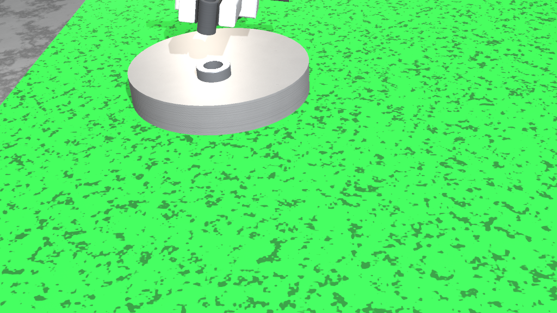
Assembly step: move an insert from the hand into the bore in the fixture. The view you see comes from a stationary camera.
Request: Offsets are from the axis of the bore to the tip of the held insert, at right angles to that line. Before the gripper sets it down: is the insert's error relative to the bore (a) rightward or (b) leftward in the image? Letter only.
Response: b
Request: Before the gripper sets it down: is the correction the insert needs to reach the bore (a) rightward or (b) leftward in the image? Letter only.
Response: a
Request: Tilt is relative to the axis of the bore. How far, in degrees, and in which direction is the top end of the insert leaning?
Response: 11° to the right
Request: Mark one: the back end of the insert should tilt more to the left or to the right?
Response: left
